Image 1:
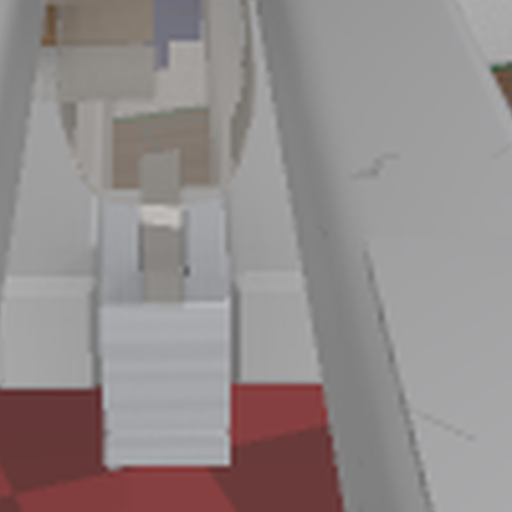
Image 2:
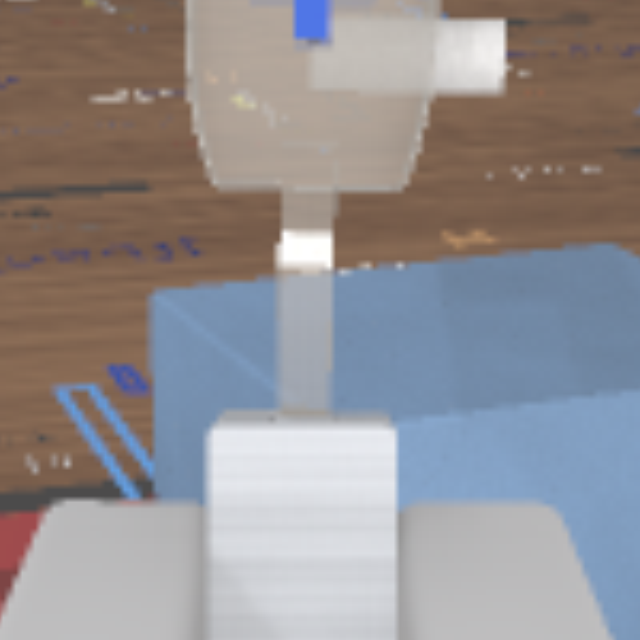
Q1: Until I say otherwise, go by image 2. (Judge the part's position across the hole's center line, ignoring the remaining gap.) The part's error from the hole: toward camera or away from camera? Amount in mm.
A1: Away from camera, 5 mm.
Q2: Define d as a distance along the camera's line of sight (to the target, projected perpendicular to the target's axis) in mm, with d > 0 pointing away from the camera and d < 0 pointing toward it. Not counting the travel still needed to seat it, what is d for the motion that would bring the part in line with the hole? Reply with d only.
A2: -5
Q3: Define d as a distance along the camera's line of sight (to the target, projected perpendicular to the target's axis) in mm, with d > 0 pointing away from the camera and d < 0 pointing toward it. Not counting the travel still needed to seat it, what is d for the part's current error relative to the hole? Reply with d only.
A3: 5
